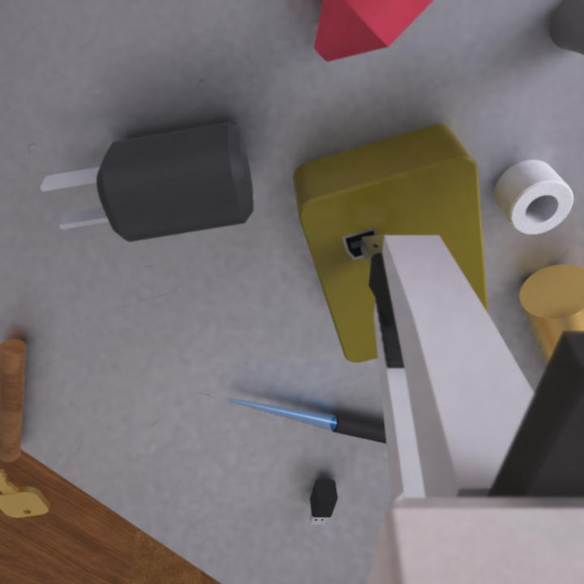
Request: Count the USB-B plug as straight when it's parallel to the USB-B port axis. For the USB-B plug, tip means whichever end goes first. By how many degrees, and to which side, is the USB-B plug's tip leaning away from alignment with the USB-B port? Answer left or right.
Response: 9 degrees, left

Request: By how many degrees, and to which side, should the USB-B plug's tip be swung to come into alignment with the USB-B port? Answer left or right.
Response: 9 degrees, right

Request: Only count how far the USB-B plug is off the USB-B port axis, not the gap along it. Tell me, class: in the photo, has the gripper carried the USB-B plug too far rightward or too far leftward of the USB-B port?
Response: It has carried it too far rightward.

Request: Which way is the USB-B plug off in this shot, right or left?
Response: It's off to the right.

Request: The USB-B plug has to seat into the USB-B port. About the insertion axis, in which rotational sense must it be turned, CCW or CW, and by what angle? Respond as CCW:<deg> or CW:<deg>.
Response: CCW:16
